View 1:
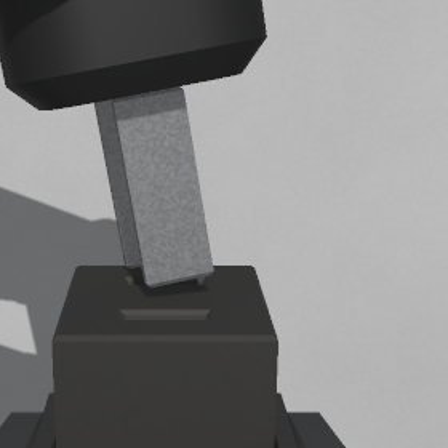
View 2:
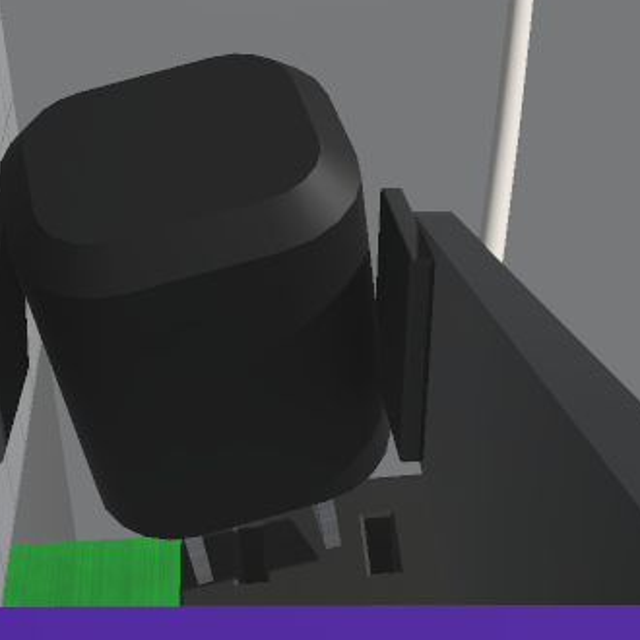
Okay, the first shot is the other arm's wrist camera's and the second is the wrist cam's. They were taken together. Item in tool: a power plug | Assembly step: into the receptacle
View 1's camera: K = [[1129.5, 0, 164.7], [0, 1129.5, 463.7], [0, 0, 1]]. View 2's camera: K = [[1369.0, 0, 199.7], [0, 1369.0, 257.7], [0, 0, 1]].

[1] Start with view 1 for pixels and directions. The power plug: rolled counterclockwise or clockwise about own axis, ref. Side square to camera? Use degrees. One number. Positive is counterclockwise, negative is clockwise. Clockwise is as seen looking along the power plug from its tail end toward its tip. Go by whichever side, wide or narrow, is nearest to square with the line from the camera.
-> 9
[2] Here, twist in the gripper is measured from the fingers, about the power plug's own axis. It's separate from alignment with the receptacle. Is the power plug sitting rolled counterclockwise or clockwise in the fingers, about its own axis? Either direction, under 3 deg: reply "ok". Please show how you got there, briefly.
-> Across its tip, its midline runs from (135, 278) to (198, 264)
Square in the fingers, that would run from (135, 276) to (199, 265)
So it's rolled about 12° counterclockwise
So: counterclockwise
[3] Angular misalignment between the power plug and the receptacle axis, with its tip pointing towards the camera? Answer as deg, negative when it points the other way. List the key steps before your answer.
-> If it were straight, the power plug would be seen about 77° from end-on
It's seen about 80° from end-on
Its tail end leans 80 - 77 = 3° away from the camera, so its tip points towards the camera
So: 3
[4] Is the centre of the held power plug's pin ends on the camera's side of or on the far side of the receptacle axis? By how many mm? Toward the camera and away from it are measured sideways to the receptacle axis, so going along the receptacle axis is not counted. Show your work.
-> View 1: tip at (167, 271), receptacle at (165, 296)
View 2: tip at (262, 540), receptacle at (315, 546)
Let g be the gap along the axis, d the offset away from view 1's camera, and s the offset to the right in view 1
s ≈ 0.2 mm
In view 1 it looks 2.4 mm out along the axis: 0.97 g + 0.25 d = 2.4
In view 2 it looks -5.1 mm across the axis (right is positive): -1.0 d + 0.01 s = -5.1
Solving: g = 1.2 mm, d = 5.1 mm
So: 5.1 mm to the far side
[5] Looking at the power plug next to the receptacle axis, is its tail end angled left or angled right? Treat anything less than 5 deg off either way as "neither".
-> left
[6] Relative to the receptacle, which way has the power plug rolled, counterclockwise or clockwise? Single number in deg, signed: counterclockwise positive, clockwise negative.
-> 11
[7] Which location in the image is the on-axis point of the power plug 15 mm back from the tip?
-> (139, 112)
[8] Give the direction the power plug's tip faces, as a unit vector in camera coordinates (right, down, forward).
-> [0.18, 0.93, 0.33]
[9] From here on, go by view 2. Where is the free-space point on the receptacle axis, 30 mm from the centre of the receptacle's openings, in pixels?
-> (291, 299)
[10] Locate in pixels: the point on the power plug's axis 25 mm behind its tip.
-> (222, 374)
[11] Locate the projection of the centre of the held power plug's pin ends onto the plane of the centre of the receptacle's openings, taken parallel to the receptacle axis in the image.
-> (263, 549)
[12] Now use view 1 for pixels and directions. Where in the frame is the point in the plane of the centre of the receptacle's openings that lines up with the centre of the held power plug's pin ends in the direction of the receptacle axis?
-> (167, 283)
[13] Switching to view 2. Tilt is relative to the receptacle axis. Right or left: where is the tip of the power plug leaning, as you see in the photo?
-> right
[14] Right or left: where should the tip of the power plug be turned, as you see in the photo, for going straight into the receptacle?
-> left
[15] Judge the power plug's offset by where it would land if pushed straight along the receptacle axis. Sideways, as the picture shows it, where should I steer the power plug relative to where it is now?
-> Further right
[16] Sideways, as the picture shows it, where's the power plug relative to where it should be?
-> Too far left
